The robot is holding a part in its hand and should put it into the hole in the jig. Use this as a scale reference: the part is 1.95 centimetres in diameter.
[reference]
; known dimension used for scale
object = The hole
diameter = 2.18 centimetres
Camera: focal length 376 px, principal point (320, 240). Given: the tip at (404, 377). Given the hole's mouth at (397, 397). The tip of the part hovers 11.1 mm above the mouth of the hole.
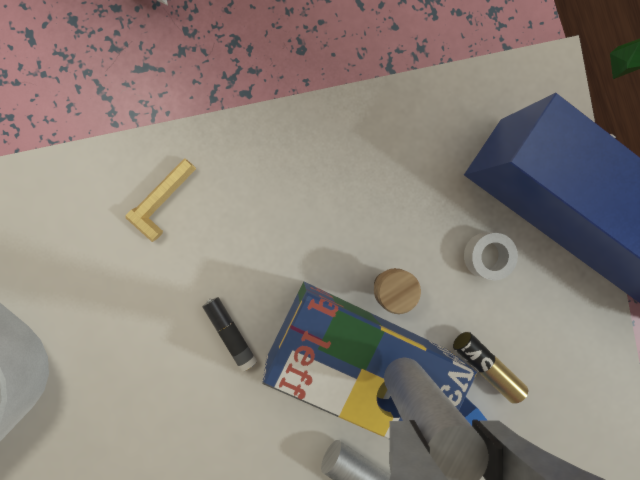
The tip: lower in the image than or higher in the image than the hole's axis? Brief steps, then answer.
Tip at (404, 377), hole at (397, 397)
Gap along the axis ≈ 11.1 mm
Pushed straight in, it lands at (397, 368)
Its miss has a component of 28.2 px up in the image
Scale that way ≈ 1.92 px/mm
Offset = 28.2 / 1.92 = 14.7 mm
So: higher

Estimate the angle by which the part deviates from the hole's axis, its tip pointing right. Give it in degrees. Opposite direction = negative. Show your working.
Tip at (404, 377)
50 mm back along its center line: (438, 430)
If it were straight, that would be at (448, 436)
The difference has a component of 9.7 px left
At about 2.78 px/mm, that's 9.7 / 2.78 = 3.5 mm
Its tail end leans asin(3.5 / 50) = 4° that way, so its tip points right
So: 4

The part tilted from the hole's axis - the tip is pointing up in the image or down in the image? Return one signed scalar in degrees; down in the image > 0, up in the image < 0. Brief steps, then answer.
Tip at (404, 377)
50 mm back along its center line: (438, 430)
If it were straight, that would be at (448, 436)
The difference has a component of 5.8 px up in the image
At about 2.8 px/mm, that's 5.8 / 2.8 = 2.1 mm
Its tail end leans asin(2.1 / 50) = 2° that way, so its tip points down in the image
So: 2
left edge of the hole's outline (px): (376, 398)
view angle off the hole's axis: 30 degrees
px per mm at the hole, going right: 1.9
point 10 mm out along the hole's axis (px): (403, 406)
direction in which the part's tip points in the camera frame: [-0.02, 0.00, 1.00]
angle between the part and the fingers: 0 degrees
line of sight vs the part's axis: 24 degrees
